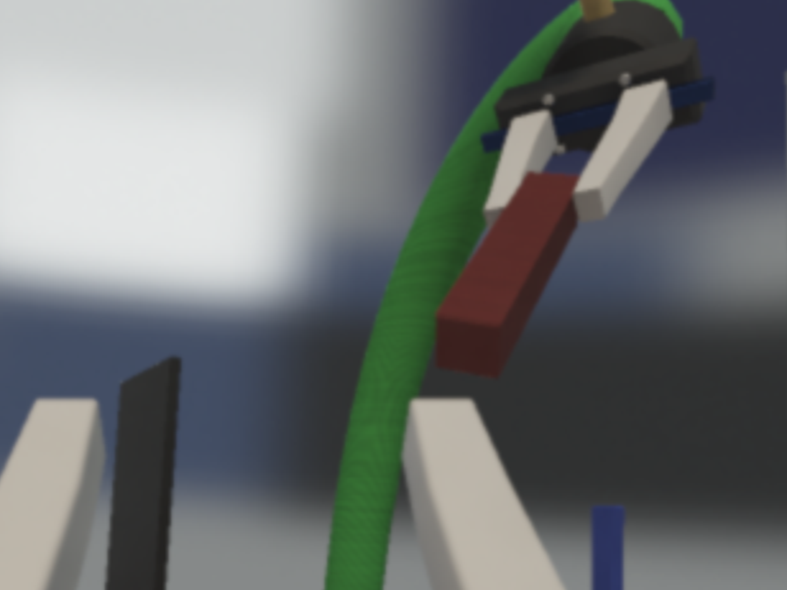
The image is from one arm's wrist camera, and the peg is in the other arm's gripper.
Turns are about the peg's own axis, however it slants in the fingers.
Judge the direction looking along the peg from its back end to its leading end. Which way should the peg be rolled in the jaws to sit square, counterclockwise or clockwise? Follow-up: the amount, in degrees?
Clockwise, 17°
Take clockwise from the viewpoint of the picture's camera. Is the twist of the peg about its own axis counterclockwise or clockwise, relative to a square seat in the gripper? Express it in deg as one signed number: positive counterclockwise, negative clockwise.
-17
